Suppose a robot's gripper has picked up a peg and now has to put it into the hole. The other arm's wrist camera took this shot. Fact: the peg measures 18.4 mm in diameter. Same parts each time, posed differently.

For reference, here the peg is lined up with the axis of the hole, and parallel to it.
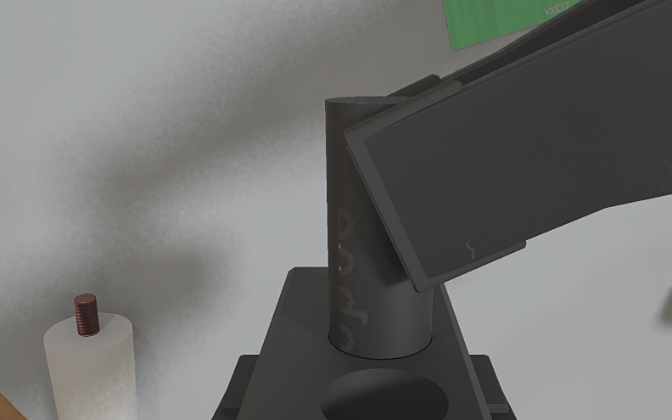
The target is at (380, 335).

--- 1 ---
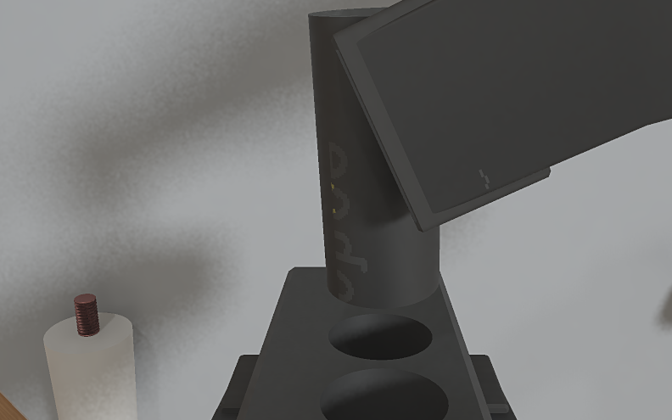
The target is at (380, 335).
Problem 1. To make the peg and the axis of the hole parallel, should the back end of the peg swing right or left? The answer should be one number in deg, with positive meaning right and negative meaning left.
+2
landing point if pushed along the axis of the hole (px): (382, 351)

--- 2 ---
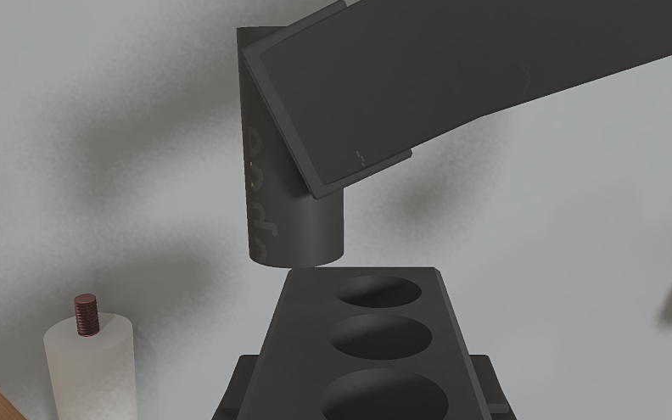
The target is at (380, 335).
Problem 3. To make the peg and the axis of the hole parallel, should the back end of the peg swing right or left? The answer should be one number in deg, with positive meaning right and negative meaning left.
0
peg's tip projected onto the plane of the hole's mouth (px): (298, 306)

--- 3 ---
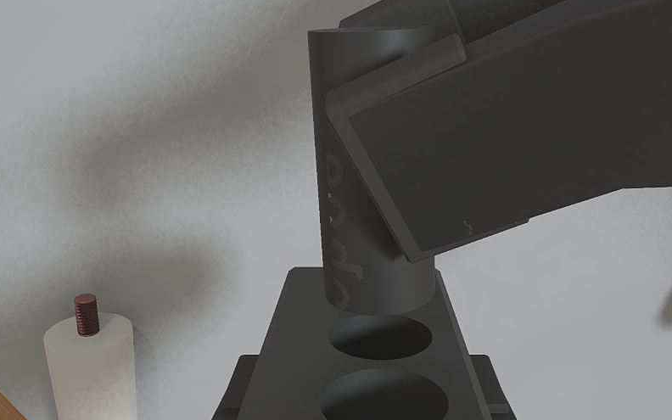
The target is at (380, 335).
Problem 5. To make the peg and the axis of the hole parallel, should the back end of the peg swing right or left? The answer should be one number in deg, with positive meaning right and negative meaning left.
+2
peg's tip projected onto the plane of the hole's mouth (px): (379, 347)

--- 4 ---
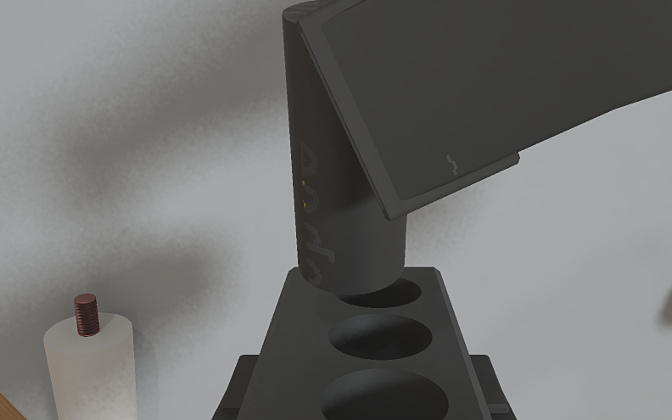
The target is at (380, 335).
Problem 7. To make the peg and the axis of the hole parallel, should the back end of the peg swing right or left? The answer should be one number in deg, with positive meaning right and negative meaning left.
0
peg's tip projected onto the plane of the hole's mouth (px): (351, 336)

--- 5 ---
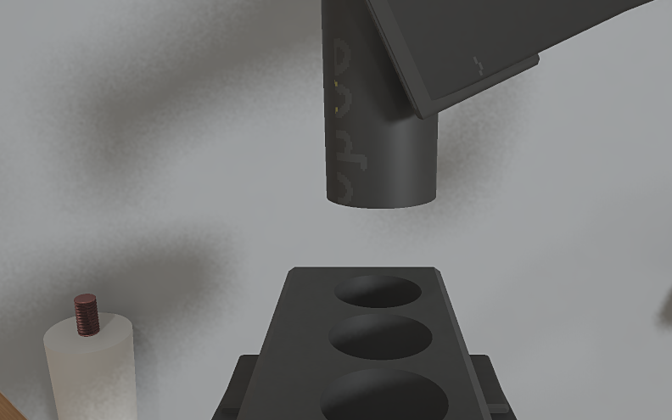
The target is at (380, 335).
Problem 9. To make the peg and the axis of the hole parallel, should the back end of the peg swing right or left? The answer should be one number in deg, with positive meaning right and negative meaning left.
+1
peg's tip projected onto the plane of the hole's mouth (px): (380, 334)

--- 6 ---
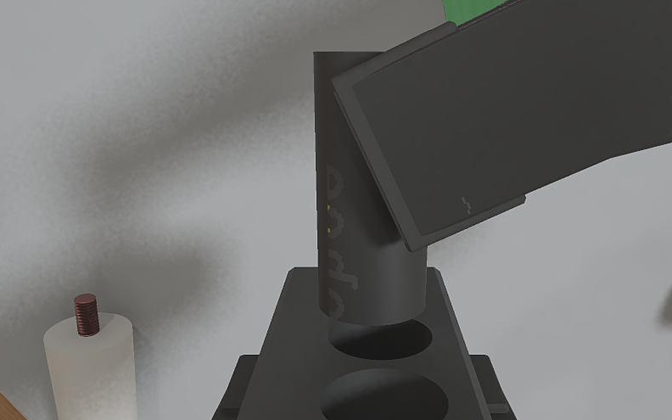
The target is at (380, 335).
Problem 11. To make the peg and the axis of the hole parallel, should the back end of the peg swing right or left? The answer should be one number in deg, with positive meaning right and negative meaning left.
0
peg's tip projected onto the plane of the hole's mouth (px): (371, 341)

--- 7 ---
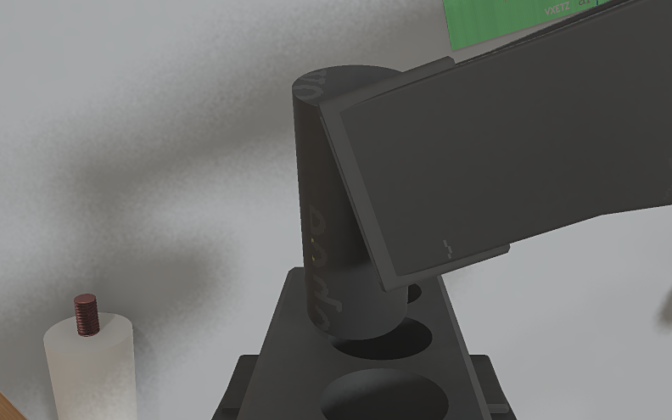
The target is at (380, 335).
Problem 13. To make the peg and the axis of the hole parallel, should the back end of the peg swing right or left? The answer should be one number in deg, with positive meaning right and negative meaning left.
0
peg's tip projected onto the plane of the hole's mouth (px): (357, 328)
